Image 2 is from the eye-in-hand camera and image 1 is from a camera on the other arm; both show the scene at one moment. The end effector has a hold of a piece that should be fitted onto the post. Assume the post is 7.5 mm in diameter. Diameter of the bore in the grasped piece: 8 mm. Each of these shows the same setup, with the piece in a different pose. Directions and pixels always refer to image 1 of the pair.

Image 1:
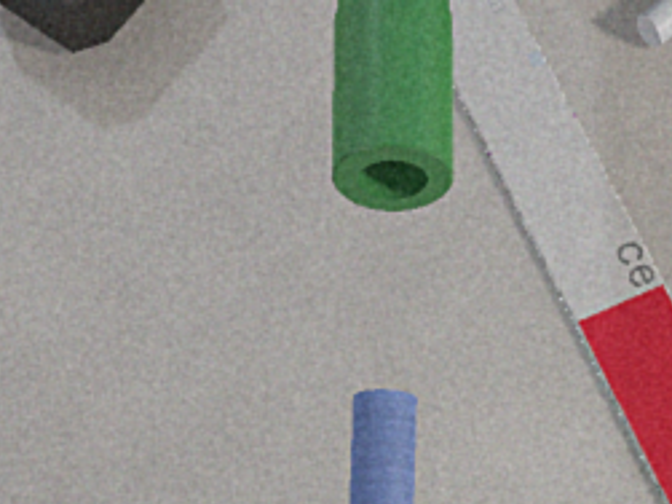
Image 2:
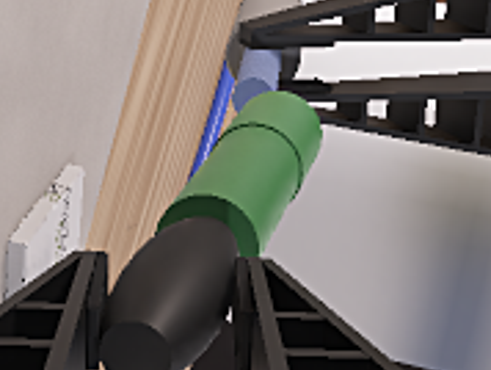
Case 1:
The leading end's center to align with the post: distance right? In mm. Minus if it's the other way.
-0.1
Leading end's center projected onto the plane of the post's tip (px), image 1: (386, 386)

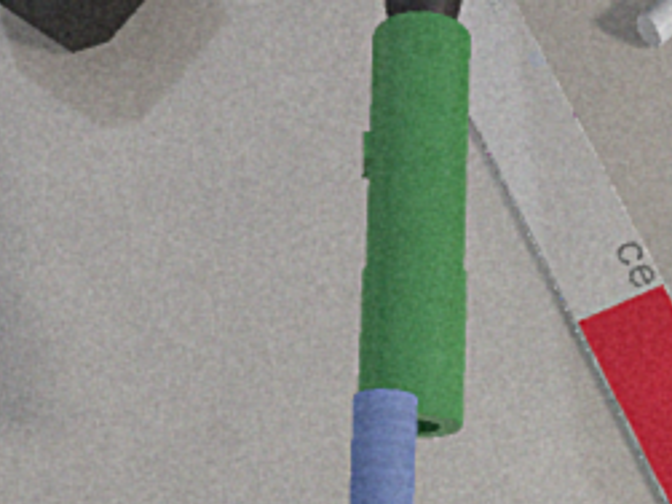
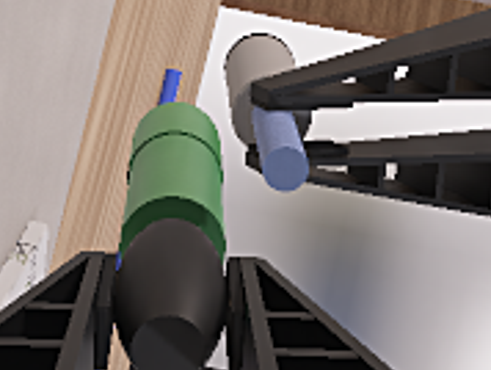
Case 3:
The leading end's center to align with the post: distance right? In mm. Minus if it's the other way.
-3.2
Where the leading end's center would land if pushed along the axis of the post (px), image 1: (409, 434)

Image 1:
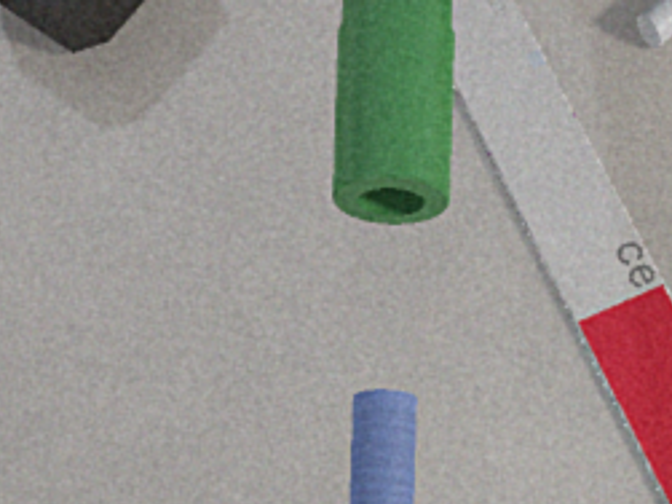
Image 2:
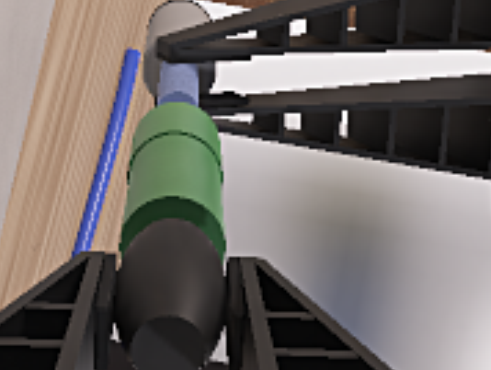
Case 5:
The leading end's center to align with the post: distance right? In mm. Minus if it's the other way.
0.0
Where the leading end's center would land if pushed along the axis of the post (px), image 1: (384, 397)

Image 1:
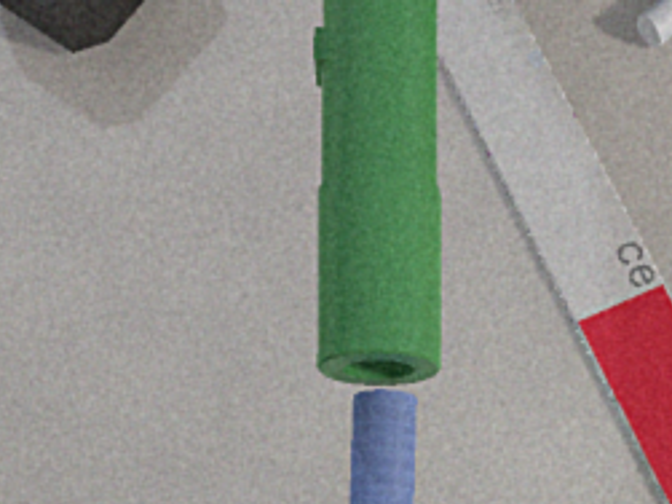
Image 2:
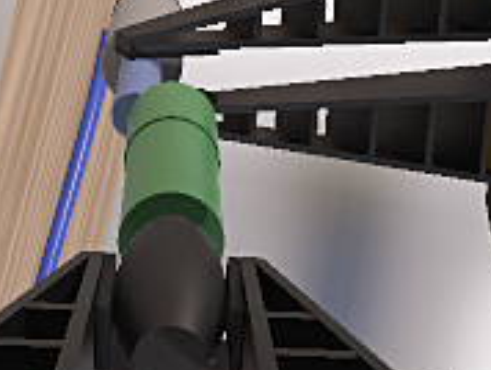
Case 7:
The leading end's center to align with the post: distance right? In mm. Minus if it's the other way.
0.8
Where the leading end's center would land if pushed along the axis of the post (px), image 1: (378, 383)
